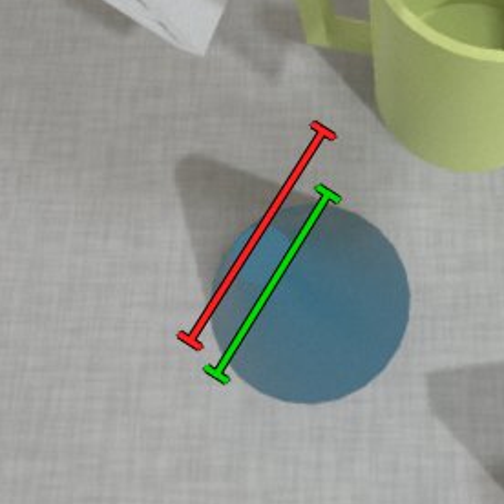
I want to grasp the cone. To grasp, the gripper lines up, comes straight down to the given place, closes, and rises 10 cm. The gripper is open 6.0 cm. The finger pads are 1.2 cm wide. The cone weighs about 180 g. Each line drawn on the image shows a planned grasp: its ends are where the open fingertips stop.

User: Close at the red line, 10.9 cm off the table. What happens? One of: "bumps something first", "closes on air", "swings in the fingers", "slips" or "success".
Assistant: closes on air
